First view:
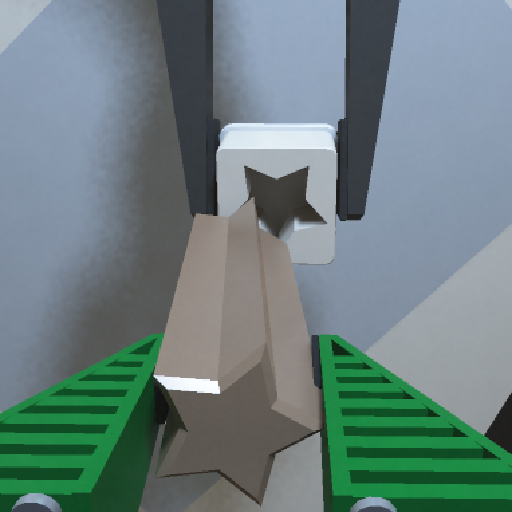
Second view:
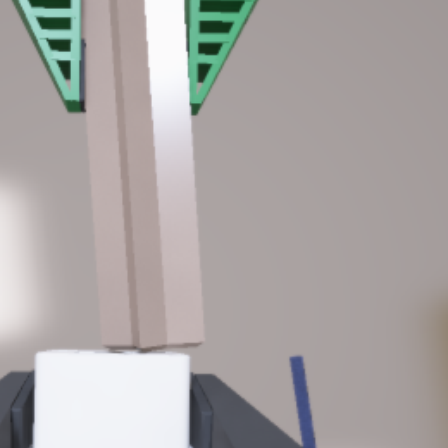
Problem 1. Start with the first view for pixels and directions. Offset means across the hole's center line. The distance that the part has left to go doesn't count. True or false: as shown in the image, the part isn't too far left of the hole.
False
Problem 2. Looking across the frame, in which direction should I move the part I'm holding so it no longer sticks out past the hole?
To the right.
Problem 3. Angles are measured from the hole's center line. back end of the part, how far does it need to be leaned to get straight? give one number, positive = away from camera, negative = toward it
+5°
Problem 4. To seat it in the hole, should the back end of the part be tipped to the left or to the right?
left
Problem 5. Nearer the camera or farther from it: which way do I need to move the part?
Nearer the camera.
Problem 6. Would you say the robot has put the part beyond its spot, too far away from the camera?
Yes
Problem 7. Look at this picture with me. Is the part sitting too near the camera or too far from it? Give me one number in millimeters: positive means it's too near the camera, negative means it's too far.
-11.1 mm
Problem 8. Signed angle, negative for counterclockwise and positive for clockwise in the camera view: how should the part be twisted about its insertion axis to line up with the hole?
16°
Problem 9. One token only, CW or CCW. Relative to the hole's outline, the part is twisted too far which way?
CCW
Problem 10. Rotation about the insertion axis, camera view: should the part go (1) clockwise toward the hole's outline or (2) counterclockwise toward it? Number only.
1
